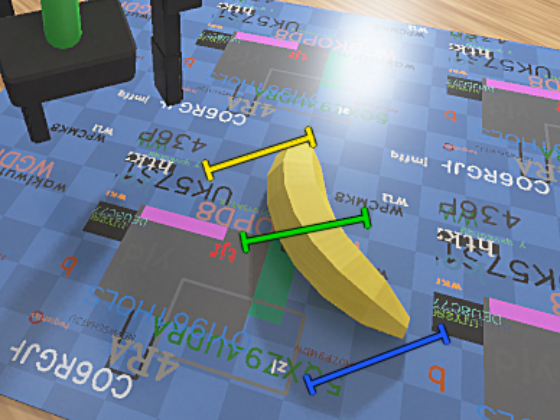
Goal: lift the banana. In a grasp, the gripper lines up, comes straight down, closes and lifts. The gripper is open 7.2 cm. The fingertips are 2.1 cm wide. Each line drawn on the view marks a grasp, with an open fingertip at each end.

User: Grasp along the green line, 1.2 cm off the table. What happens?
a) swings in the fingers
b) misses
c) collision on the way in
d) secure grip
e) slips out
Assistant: d
